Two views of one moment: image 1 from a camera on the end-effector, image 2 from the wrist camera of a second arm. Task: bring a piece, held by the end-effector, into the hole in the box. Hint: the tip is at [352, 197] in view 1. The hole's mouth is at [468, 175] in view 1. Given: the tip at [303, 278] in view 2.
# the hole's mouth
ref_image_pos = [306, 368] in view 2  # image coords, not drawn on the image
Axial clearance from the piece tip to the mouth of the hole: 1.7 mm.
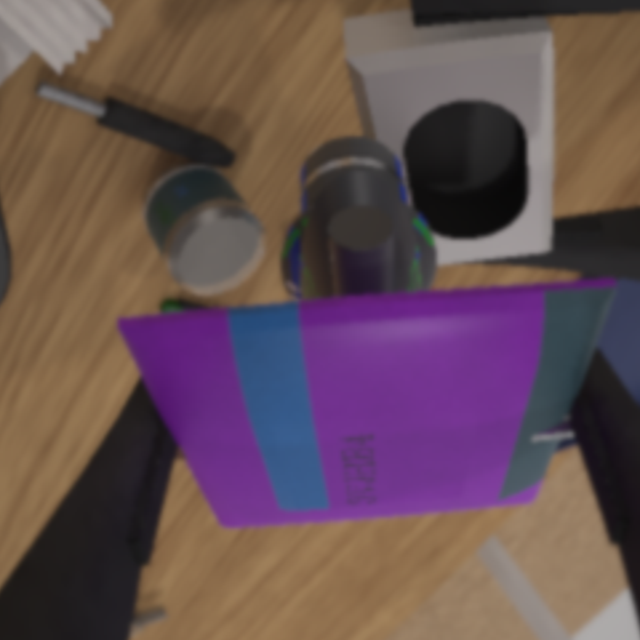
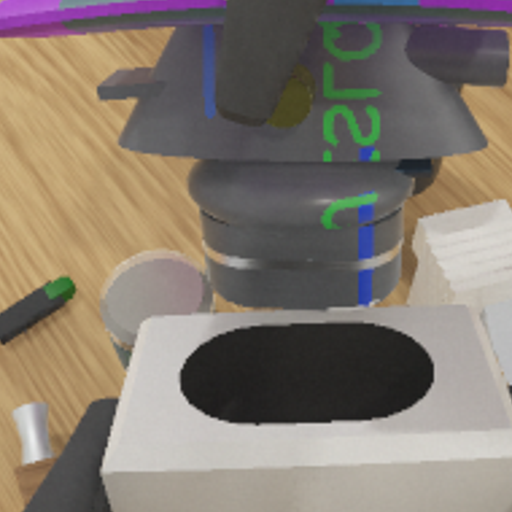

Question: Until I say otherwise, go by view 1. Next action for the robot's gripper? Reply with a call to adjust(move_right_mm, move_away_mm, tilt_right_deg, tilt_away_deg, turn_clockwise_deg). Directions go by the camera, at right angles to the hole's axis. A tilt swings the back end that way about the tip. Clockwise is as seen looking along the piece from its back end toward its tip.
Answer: adjust(21.4, -0.8, -3, 0, -8)

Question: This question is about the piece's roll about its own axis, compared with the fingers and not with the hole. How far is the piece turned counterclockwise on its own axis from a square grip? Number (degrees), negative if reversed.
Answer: 0.0
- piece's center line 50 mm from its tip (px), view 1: [375, 441]
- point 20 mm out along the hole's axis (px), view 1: [484, 255]
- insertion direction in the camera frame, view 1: [-0.02, -0.83, 0.56]
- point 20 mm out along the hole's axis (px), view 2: [301, 232]
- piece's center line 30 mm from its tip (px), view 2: [296, 93]
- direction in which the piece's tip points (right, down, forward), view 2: [0.04, 0.75, 0.66]
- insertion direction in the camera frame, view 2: [0.04, 0.78, 0.63]
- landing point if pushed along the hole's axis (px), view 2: [303, 288]
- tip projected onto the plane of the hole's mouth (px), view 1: [352, 191]

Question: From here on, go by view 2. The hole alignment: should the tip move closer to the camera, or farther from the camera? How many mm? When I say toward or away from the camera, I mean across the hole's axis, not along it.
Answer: closer, 21 mm

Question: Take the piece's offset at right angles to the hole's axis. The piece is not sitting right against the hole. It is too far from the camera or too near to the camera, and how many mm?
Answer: Too far from the camera, by 21 mm.

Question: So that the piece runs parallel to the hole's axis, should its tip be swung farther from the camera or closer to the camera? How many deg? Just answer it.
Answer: closer, 2.5°

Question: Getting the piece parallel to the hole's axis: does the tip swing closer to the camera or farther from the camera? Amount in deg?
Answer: closer, 2.5°
